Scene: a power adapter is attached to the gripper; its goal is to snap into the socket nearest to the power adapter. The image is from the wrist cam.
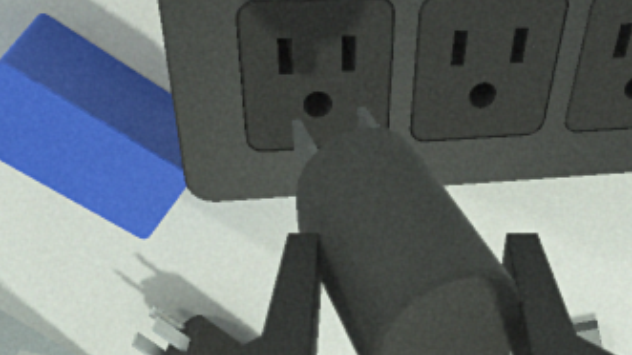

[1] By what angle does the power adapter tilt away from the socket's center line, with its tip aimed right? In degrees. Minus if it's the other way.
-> -11
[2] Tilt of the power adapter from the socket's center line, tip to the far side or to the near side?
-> near side
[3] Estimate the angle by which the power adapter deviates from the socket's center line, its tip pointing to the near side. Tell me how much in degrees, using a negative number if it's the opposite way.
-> 3
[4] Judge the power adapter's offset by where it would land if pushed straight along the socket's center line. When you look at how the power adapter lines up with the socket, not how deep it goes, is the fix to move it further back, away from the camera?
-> No
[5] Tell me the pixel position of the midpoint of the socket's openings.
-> (317, 78)
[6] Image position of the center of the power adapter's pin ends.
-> (329, 150)
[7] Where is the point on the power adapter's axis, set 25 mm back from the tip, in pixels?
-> (376, 227)
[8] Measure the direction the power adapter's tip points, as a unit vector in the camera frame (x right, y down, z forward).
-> [-0.35, -0.65, 0.67]
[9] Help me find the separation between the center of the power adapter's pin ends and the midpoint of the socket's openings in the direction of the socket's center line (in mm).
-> 17.6
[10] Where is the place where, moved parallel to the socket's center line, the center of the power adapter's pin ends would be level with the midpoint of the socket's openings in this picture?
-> (318, 104)
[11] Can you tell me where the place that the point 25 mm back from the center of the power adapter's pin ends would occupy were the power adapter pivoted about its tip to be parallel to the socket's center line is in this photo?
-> (348, 230)
